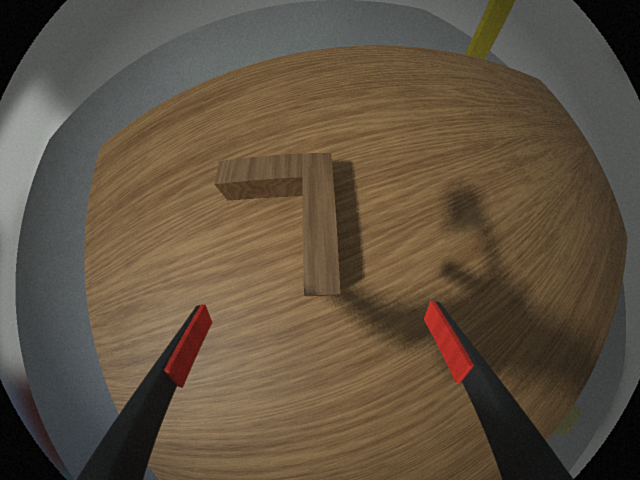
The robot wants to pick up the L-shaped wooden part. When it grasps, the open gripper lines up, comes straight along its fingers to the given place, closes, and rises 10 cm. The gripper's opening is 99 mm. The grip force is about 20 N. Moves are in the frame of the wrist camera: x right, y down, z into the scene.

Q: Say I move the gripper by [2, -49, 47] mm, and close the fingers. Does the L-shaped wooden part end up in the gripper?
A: No.

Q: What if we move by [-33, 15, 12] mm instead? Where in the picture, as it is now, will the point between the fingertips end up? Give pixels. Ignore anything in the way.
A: [252, 334]

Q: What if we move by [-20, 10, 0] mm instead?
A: [271, 336]

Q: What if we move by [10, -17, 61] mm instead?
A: [334, 263]

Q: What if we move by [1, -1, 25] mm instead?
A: [321, 299]
